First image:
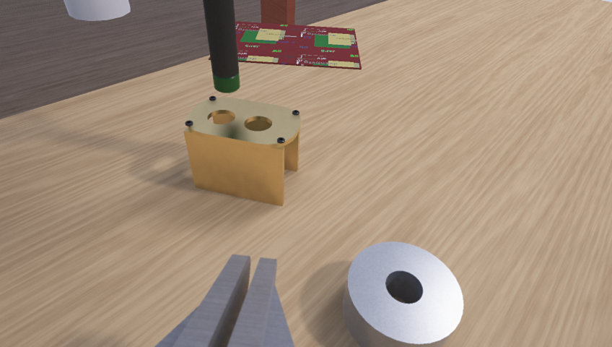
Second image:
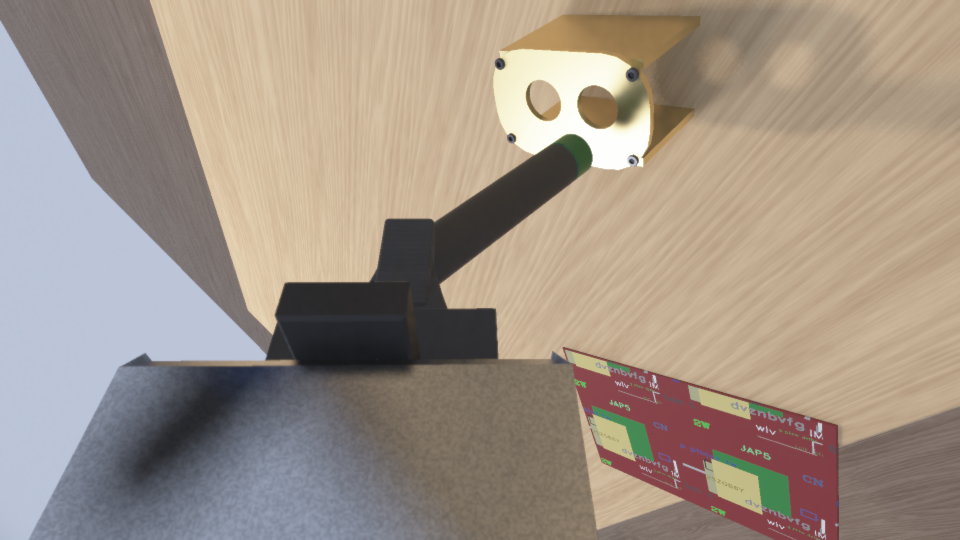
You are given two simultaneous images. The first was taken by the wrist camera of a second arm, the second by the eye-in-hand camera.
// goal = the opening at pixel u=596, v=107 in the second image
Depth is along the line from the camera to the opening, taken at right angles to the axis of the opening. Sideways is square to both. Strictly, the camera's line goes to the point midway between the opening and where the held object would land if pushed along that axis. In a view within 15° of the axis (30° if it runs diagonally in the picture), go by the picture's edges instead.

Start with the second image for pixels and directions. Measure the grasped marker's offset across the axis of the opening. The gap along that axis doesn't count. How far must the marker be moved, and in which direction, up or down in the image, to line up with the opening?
7.1 mm up
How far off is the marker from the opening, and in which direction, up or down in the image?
7.1 mm down
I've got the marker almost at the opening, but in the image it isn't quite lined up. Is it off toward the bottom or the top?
bottom
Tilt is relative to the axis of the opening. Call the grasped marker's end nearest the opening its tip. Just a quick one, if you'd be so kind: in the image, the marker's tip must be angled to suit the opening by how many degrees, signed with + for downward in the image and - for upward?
-3°
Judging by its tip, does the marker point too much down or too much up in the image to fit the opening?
down
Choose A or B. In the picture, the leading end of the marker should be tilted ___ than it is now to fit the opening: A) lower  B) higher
B
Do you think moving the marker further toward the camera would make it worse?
No
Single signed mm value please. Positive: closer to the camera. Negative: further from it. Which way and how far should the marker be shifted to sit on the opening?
6.8
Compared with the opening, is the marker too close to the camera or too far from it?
Too far
